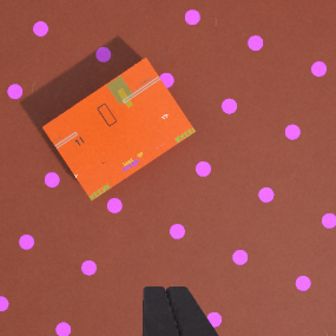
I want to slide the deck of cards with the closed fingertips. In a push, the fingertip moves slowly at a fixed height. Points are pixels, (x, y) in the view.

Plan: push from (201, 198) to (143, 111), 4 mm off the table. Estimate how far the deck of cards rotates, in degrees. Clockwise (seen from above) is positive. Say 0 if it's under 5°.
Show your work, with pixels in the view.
In the view, it goes mostly up.
The center of mass is at (118, 128).
The push's line passes right of the center of mass.
Pushing up, right of the center of mass, turns it counterclockwise.
Answer: -31
